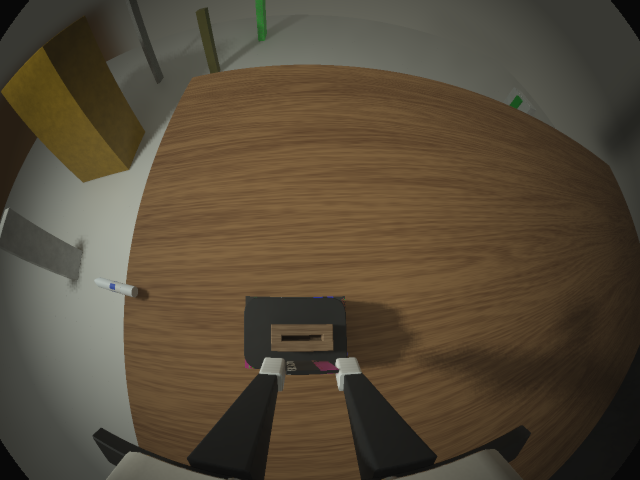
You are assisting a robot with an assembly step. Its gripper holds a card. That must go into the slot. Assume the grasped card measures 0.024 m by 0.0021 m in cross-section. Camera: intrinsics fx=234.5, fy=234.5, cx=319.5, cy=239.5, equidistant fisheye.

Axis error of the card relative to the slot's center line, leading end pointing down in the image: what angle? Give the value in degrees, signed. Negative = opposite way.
0
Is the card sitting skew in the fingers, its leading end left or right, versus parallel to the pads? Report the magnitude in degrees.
left, 7°
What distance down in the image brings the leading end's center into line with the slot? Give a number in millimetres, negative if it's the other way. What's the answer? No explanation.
-14.0
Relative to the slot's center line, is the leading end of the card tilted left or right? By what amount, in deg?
left, 5°
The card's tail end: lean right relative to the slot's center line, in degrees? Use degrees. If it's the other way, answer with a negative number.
5
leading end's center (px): [305, 362]
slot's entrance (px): [302, 338]
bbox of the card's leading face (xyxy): [285, 360, 326, 364]
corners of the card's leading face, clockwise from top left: [285, 360], [326, 360], [326, 363], [285, 364]
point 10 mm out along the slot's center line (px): [302, 339]
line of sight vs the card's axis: 10°
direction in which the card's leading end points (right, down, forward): [-0.16, 0.36, 0.92]
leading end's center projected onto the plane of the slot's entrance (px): [305, 359]
